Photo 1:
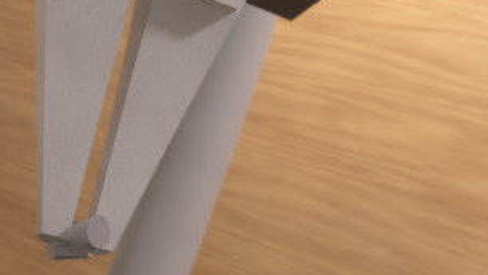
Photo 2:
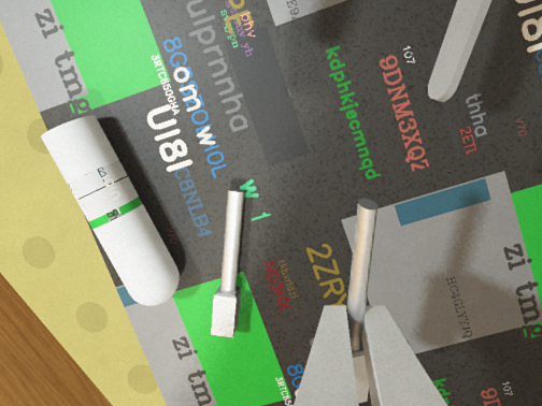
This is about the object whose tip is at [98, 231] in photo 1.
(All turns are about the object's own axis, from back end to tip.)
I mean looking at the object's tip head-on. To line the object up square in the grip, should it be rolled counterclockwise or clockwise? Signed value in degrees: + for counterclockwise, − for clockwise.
-17

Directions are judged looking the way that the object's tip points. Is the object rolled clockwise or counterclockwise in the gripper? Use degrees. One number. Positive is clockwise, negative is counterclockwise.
+17

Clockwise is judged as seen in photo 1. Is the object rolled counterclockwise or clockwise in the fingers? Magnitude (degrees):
17° counterclockwise
